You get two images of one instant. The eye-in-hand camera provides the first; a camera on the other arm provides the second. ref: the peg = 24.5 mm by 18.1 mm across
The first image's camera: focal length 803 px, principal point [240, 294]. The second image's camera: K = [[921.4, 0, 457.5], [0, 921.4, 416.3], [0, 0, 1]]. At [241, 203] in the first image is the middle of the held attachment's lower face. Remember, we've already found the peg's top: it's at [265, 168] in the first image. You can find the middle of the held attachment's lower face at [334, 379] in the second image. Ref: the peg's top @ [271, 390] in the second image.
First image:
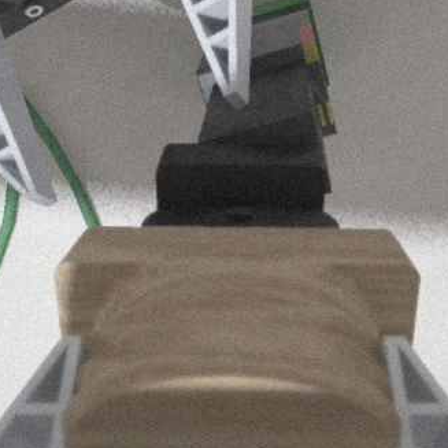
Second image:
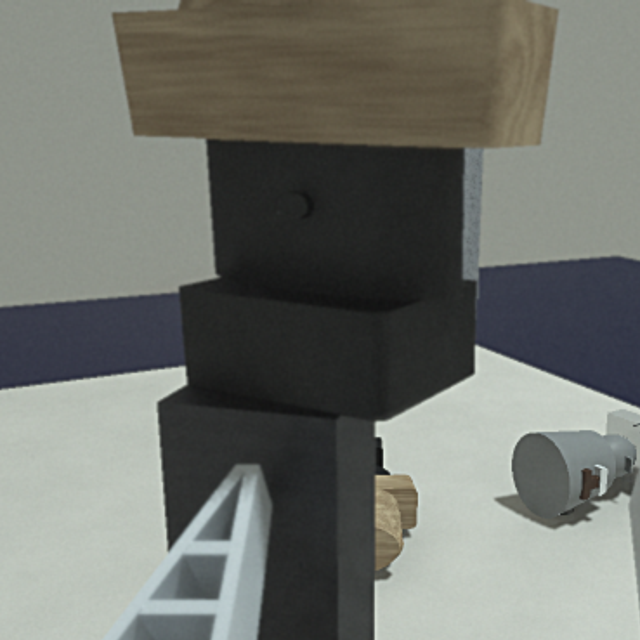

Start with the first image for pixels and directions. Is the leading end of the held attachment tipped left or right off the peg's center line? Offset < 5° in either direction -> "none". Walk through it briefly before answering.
Leading end at [241, 203]
50 mm back along its center line: [236, 319]
If it were straight, that would be at [229, 320]
The difference has a component of 6.3 px right
At about 6.29 px/mm, that's 6.3 / 6.29 = 1.0 mm
Its rear end leans asin(1.0 / 50) = 1° that way, so its leading end points left
=> none
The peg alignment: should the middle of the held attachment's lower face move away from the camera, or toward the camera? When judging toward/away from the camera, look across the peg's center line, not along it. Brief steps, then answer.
The first image: leading end at [241, 203], peg at [265, 168]
The second image: leading end at [334, 379], peg at [271, 390]
Let g be the gap along the axis, d the offset away from the first image's camera, and s the offset to the right in the first image
s ≈ -4.6 mm
In the first image it looks 7.6 mm out along the axis: 0.33 g + 0.94 d + 0.04 s = 7.6
In the second image it looks 1.4 mm out along the axis: 0.96 g + 0.22 d + 0.2 s = 1.4
Solving: g = 0.6 mm, d = 8.1 mm
=> Toward
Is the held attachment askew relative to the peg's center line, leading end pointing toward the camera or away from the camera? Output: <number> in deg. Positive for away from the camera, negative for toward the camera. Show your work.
If it were straight, the held attachment would be seen about 22° from end-on
It's seen about 21° from end-on
Its rear end leans 22 - 21 = 1° toward the camera, so its leading end points away from the camera
=> 1
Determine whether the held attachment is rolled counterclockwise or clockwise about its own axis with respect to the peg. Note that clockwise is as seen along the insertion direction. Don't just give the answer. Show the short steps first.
Across its leading end, its midline runs from [164, 202] to [318, 204]
Matched to the peg, that would run from [168, 222] to [316, 183]
So it's rolled about 16° clockwise
=> Clockwise
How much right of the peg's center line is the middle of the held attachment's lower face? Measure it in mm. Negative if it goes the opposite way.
-4.6
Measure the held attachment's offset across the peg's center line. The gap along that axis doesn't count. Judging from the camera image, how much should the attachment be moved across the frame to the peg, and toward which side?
4.6 mm toward the right
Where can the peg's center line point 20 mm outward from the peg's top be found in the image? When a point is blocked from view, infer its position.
[264, 203]
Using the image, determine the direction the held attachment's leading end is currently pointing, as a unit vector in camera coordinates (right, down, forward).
[0.02, -0.47, 0.88]
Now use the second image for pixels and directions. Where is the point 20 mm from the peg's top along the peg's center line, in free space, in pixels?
[267, 243]
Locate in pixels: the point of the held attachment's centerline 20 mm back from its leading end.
[330, 236]
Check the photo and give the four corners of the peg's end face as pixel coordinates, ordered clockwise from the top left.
[156, 402], [217, 366], [376, 380], [336, 419]
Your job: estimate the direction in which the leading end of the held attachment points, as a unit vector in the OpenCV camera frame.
[-0.01, 0.95, 0.32]
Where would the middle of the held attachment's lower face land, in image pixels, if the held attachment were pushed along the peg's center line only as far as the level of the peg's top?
[334, 383]
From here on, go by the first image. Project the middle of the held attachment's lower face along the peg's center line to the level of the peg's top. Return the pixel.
[241, 202]
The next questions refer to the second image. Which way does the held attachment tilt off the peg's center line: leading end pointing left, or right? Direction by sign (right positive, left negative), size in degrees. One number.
1
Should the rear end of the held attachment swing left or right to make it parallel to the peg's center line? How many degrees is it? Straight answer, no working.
1° right
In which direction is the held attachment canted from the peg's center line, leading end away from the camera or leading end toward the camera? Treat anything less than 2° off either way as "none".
none
